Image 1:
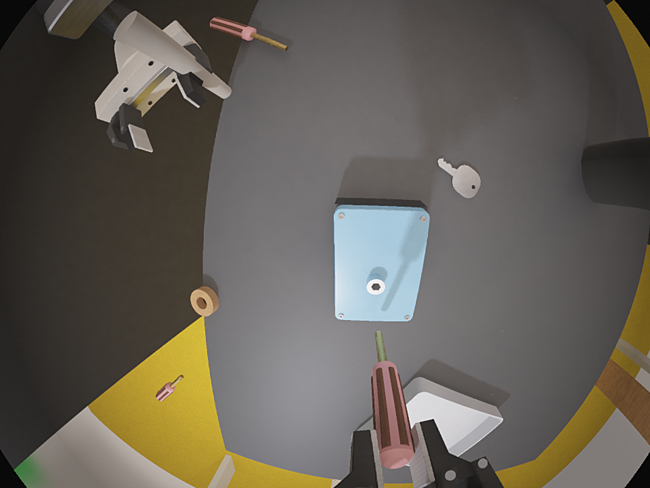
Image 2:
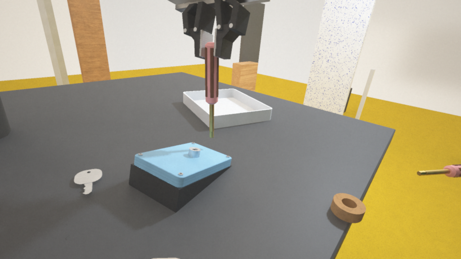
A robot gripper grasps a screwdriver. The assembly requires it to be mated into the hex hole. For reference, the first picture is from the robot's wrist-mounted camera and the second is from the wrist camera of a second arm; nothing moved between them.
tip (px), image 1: x=378, y=333
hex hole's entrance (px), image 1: x=375, y=287
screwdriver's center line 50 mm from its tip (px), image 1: x=383, y=368
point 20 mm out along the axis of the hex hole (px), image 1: x=377, y=302
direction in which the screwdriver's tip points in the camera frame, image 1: [0.12, -0.14, 0.98]
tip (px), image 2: x=211, y=137
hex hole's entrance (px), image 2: x=194, y=149
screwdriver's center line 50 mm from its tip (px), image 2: x=211, y=103
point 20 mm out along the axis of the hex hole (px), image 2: x=197, y=133
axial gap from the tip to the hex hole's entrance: 8.8 mm
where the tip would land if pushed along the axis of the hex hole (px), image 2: x=210, y=143
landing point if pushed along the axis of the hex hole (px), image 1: x=377, y=326
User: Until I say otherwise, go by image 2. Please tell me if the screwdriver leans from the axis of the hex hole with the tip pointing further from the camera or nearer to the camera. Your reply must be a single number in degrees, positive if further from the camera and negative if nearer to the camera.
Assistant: 13.7
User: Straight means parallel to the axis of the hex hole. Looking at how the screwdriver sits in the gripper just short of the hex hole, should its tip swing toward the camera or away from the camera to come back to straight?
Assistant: Its tip should swing 13.7° toward the camera.
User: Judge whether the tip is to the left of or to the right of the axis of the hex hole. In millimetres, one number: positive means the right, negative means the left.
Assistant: 18.7
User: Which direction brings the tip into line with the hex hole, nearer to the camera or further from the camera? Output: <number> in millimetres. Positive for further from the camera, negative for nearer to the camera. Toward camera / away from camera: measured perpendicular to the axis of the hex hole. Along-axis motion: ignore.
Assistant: -37.3
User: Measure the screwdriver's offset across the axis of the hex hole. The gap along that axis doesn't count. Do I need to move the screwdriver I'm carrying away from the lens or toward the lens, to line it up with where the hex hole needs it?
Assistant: I need to move it toward the lens.
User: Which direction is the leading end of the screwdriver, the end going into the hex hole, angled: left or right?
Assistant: right
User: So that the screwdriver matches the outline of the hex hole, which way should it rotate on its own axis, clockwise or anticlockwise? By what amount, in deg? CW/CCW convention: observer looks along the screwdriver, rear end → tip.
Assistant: Hard to tell from this view: somewhere between 8.0° clockwise and 26.0° anticlockwise. A closer look or another angle would help.
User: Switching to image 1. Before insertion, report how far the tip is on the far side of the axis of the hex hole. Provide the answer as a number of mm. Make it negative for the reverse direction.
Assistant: 41.7
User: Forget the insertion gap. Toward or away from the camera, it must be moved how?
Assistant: Toward the camera
